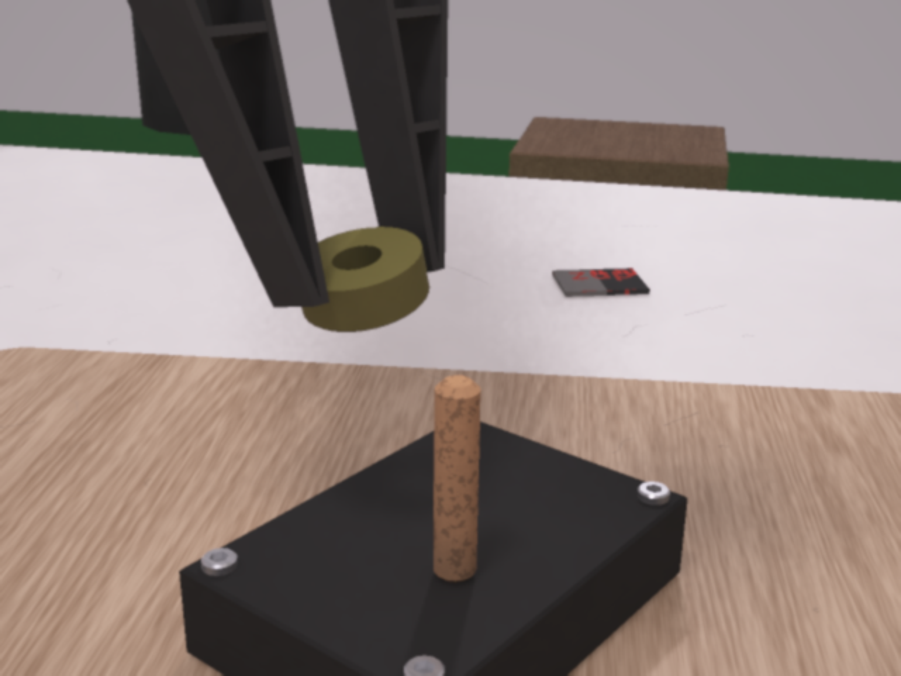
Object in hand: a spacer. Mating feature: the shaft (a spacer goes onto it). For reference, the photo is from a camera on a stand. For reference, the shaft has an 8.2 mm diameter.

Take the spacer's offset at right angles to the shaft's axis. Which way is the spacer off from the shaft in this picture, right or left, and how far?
Left, 16.7 mm
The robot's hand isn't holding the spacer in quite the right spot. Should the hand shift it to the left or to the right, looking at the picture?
It should shift it to the right.
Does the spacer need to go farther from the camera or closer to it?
Closer to the camera, by 17.8 mm.
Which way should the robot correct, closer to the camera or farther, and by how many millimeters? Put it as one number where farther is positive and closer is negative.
-17.8 mm
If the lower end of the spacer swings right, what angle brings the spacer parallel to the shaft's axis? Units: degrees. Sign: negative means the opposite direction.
-10.1
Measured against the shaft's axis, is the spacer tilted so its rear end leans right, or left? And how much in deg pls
left, 10.1°
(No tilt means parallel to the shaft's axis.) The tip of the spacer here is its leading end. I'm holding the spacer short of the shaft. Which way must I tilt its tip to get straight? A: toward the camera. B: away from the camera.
A
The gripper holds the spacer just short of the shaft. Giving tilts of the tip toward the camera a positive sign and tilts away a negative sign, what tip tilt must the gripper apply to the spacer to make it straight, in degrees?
+8.7°
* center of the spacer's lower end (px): (366, 298)
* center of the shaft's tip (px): (457, 381)
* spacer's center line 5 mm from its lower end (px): (361, 275)
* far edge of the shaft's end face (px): (457, 375)
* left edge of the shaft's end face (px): (443, 381)
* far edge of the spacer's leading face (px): (366, 268)
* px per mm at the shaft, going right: 5.6
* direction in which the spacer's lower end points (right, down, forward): [0.15, 0.84, 0.52]
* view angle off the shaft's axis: 65.3°
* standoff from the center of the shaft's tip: 9.0 mm
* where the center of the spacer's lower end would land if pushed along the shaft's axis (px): (367, 342)
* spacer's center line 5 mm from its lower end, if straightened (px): (365, 273)
